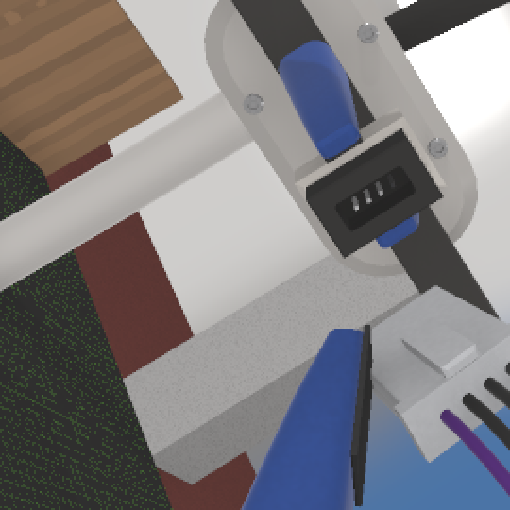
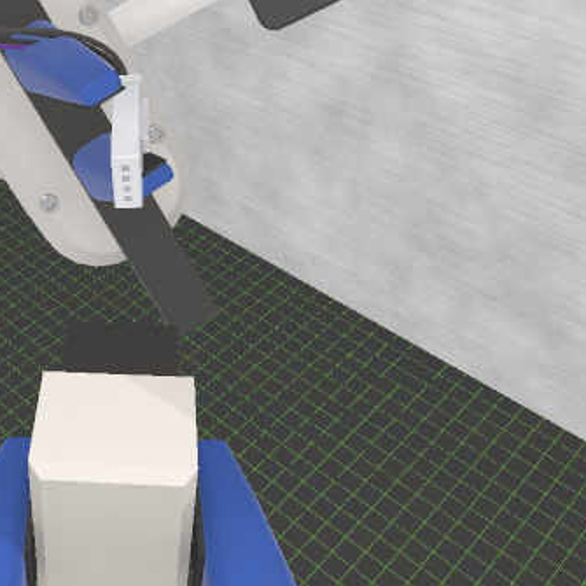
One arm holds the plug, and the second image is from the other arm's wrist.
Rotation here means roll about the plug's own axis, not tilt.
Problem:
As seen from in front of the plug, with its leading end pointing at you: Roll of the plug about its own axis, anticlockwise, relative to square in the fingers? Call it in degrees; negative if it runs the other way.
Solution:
-30
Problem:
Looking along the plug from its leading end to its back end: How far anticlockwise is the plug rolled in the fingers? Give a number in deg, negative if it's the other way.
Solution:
-30
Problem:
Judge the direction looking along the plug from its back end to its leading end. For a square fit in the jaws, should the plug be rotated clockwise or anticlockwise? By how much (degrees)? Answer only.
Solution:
30 deg clockwise
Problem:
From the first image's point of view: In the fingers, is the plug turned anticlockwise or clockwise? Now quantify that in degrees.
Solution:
30 deg anticlockwise
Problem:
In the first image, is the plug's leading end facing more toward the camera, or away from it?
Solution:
Away
